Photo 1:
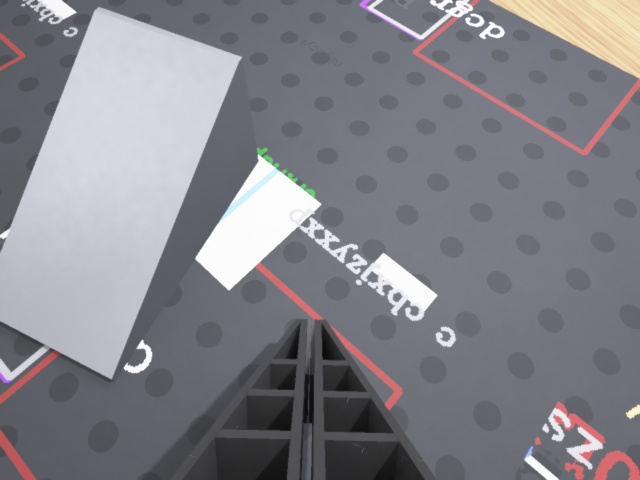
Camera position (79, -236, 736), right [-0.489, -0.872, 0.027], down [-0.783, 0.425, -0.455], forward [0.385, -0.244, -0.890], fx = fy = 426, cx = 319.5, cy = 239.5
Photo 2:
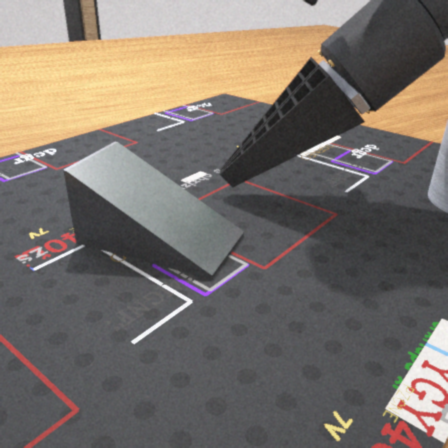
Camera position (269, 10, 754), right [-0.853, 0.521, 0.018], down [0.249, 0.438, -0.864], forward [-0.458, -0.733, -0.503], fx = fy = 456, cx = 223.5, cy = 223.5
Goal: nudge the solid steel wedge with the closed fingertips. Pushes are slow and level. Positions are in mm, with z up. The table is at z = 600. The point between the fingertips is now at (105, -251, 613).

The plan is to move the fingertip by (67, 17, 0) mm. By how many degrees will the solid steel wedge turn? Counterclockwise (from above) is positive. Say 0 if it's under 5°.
0
